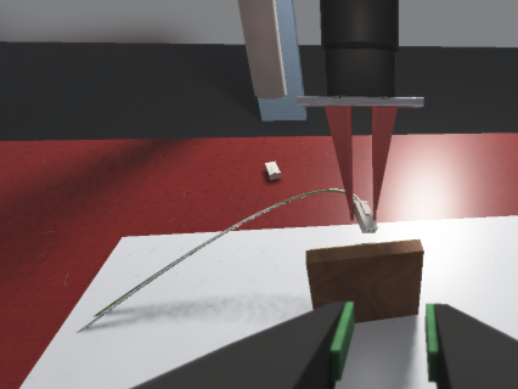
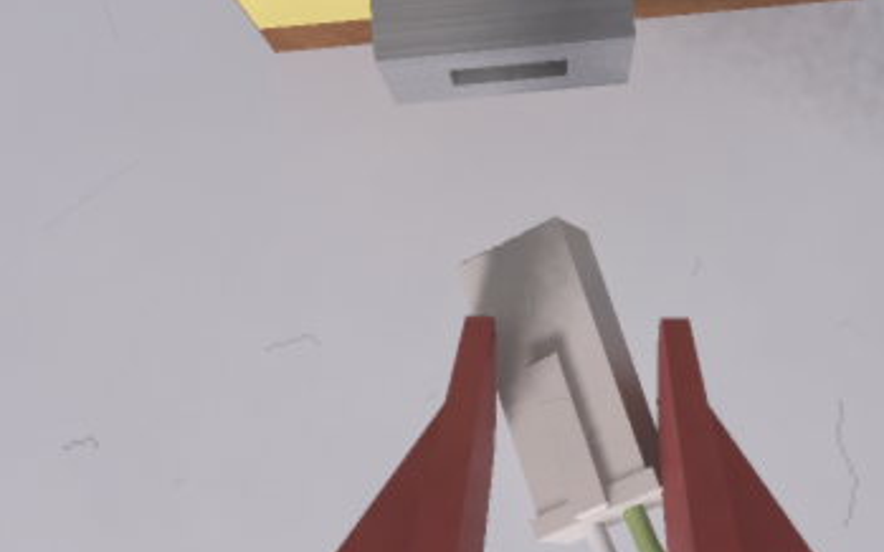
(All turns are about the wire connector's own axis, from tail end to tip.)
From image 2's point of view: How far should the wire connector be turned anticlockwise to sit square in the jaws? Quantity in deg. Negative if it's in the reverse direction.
-26
